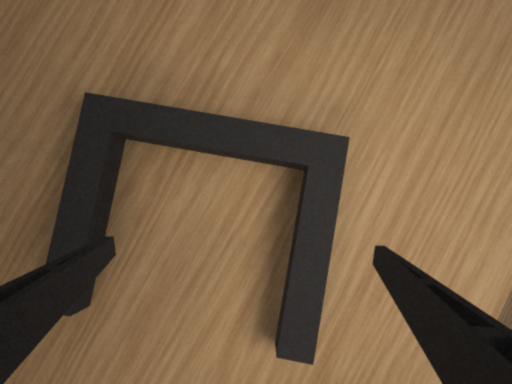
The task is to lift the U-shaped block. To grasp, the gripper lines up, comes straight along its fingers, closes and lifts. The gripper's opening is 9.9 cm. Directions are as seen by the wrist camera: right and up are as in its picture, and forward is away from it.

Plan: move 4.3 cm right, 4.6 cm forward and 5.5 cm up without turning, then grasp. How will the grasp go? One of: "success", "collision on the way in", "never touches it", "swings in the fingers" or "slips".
never touches it

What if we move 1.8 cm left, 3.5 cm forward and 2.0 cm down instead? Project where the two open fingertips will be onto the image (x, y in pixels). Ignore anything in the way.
[113, 272] and [309, 280]

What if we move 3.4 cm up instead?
[114, 157] and [373, 164]
